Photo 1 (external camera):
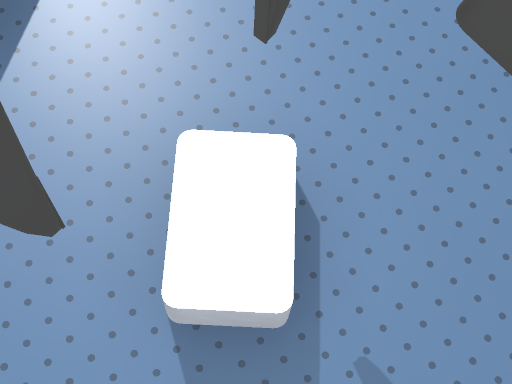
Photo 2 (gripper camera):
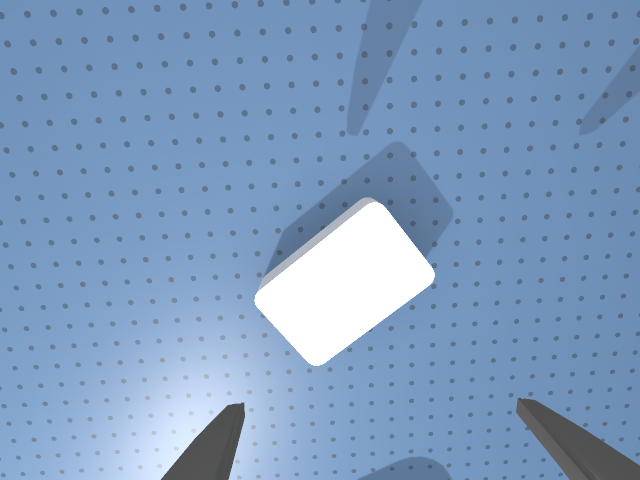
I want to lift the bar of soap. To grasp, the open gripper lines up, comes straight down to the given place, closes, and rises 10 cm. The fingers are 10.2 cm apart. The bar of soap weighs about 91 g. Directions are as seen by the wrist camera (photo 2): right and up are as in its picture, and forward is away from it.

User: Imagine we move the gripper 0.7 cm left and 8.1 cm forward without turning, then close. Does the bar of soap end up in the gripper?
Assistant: No

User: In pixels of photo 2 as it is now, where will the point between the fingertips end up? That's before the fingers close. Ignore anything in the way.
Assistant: (346, 345)
